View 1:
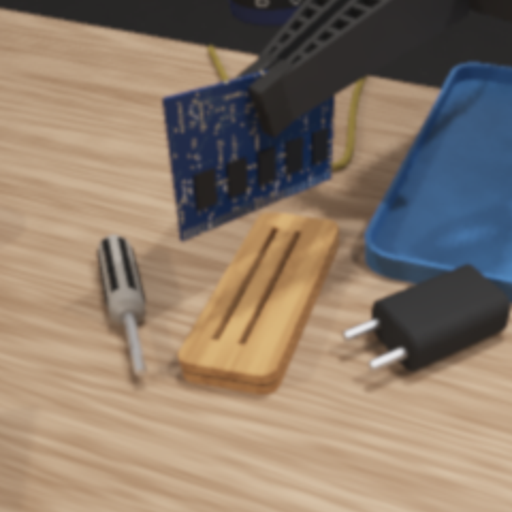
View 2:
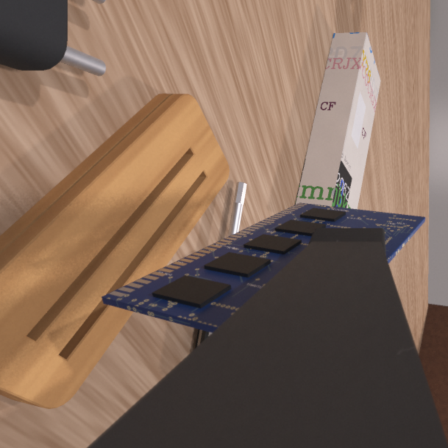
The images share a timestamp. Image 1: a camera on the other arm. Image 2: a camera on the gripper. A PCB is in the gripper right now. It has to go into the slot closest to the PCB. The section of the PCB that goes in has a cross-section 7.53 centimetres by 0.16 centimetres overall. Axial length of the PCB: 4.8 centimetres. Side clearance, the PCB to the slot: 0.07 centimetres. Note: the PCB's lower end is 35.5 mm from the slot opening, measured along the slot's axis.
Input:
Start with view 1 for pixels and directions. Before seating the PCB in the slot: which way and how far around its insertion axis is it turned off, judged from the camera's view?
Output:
clockwise 28.1°

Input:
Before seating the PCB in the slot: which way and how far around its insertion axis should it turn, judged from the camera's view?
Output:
counterclockwise 28.1°

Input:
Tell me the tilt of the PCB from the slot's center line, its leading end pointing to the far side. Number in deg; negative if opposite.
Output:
-3.8
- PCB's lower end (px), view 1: (262, 207)
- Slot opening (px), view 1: (272, 282)
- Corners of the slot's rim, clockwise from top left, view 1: (295, 230), (301, 231), (245, 343), (237, 342)
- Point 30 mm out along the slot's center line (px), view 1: (264, 220)
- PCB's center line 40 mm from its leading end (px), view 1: (259, 98)
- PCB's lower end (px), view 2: (229, 238)
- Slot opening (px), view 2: (128, 226)
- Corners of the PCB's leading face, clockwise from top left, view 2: (108, 293), (296, 203), (297, 207), (110, 299)
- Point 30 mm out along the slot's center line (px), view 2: (212, 235)
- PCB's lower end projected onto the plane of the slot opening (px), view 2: (128, 227)
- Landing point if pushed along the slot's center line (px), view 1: (271, 281)

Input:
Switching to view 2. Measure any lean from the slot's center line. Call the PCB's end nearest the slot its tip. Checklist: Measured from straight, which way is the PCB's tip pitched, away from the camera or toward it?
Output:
The tip is pitched 6.0° away from the camera.
